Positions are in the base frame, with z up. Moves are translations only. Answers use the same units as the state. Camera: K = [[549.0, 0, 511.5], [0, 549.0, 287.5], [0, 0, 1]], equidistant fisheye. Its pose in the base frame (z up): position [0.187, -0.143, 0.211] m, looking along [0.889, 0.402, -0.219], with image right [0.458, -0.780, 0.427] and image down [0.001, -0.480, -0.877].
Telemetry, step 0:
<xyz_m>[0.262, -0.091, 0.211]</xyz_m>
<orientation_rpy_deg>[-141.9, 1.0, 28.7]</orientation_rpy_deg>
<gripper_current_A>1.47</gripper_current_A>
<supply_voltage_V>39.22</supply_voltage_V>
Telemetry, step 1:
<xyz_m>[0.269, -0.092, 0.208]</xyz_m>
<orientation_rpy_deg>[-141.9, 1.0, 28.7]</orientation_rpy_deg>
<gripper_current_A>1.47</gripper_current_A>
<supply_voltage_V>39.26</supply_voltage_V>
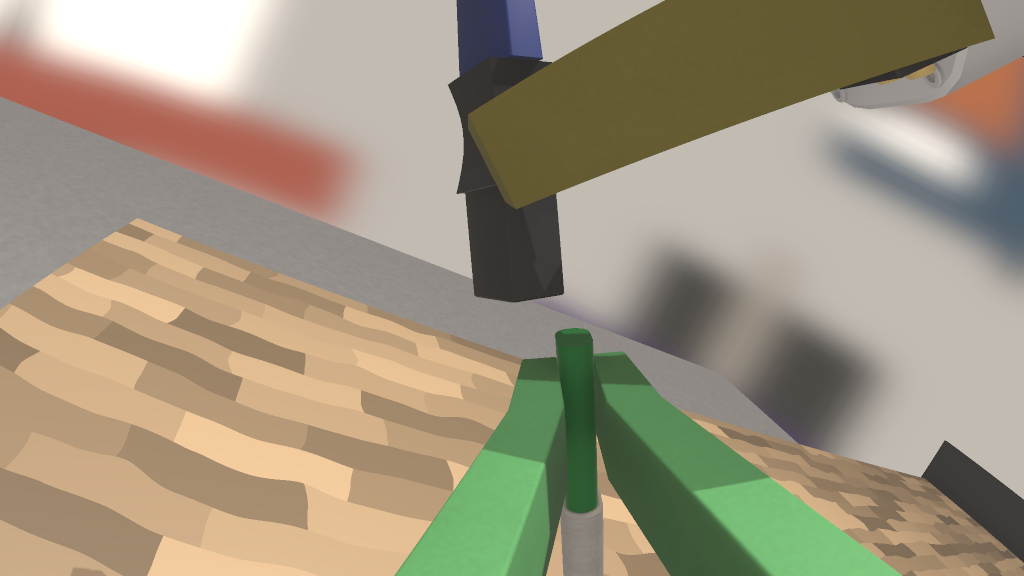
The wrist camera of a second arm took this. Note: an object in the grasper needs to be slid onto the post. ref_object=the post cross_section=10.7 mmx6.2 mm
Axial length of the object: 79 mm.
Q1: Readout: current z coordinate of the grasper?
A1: 0.208 m
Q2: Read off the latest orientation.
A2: [-141.9, 1.0, 28.7]
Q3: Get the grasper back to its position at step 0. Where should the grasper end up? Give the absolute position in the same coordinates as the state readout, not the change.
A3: [0.262, -0.091, 0.211]
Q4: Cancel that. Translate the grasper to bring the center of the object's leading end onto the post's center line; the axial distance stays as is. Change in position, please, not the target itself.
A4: [0.000, -0.009, 0.005]
